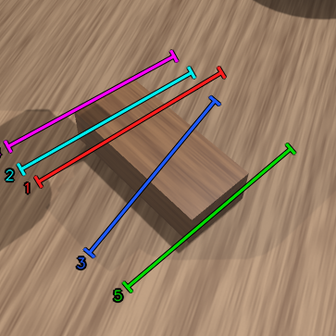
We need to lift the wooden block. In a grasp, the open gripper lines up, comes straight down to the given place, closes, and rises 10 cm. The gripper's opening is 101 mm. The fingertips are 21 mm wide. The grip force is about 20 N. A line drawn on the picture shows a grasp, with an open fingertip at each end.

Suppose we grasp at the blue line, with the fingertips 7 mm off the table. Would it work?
Yes
